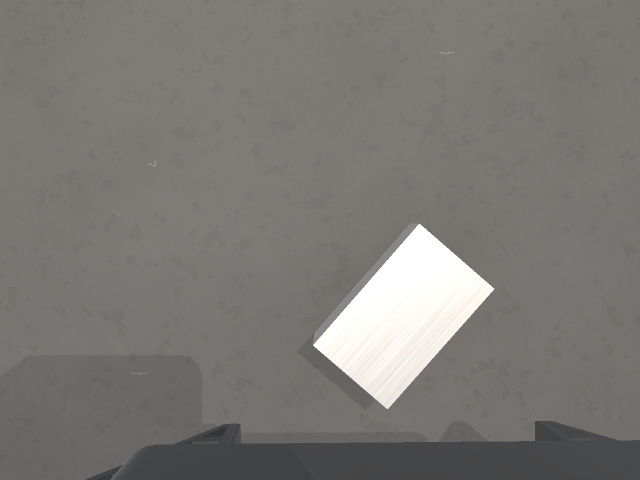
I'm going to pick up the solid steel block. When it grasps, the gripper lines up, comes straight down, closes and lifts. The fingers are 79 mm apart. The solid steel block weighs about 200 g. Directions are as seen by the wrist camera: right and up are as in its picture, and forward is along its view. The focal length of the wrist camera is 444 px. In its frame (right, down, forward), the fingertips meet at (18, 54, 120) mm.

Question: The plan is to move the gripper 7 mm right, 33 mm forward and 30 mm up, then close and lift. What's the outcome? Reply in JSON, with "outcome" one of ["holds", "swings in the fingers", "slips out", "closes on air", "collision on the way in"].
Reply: {"outcome": "holds"}

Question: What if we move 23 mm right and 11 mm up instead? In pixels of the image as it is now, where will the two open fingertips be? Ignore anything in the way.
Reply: (327, 402) and (621, 399)
